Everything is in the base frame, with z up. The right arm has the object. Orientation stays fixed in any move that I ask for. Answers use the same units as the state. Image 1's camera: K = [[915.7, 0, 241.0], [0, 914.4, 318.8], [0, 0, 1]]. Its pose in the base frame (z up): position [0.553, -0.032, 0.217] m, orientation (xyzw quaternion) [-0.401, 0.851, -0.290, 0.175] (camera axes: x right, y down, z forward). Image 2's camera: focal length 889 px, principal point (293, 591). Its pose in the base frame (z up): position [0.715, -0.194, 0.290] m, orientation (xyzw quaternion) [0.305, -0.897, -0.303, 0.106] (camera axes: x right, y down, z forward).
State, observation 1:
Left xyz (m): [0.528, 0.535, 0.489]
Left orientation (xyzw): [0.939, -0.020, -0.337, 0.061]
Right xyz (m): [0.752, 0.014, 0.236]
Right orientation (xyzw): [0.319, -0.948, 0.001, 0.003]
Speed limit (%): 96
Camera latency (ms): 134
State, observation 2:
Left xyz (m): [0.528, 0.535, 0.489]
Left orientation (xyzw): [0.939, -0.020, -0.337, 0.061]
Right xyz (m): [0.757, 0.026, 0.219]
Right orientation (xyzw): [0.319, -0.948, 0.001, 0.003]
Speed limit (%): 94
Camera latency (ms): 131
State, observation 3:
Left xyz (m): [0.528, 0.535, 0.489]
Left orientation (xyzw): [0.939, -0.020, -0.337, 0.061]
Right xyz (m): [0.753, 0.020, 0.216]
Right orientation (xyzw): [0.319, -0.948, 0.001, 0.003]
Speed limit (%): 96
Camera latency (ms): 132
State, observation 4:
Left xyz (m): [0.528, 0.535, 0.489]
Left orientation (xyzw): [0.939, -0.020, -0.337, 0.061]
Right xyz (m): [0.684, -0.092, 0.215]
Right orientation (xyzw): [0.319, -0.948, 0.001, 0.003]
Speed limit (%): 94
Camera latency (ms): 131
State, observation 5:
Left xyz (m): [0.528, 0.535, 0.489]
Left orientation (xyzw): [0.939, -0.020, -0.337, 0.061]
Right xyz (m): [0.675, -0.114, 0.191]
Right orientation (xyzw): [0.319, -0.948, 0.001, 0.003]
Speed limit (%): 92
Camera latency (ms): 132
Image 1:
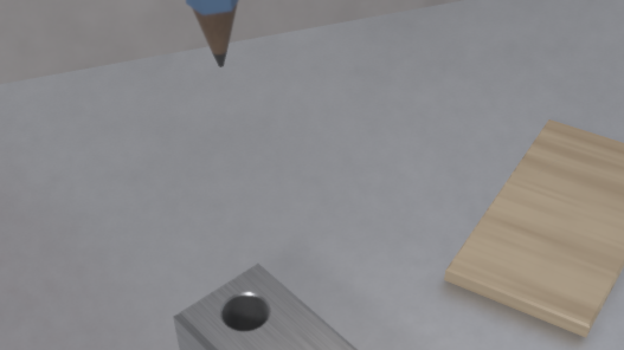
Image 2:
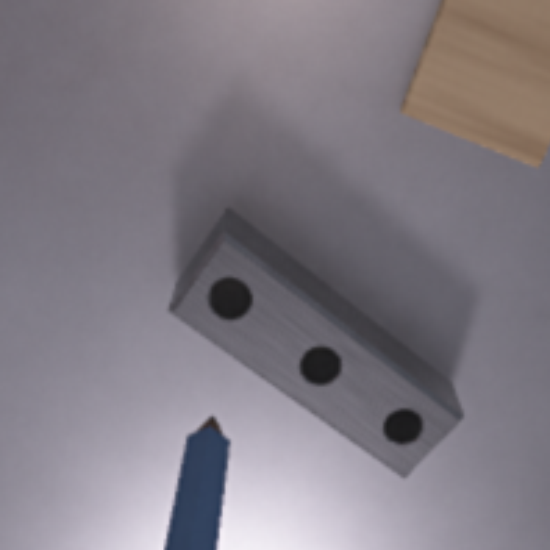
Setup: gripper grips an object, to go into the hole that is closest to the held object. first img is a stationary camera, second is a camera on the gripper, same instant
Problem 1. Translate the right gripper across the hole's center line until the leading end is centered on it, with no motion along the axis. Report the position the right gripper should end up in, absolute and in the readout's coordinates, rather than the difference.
[0.675, -0.114, 0.191]
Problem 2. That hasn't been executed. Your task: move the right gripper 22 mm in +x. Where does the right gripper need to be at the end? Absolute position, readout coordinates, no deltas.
[0.697, -0.114, 0.191]
